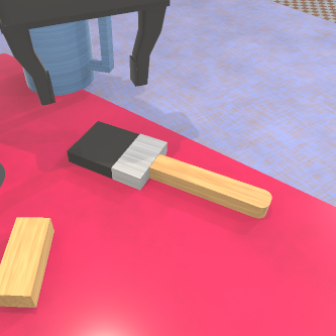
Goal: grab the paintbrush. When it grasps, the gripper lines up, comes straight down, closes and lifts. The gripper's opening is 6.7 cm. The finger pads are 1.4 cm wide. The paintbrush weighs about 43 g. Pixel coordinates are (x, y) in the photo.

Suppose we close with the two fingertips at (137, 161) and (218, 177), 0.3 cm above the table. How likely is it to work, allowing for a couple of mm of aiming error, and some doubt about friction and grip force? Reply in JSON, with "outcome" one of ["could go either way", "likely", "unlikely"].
{"outcome": "unlikely"}
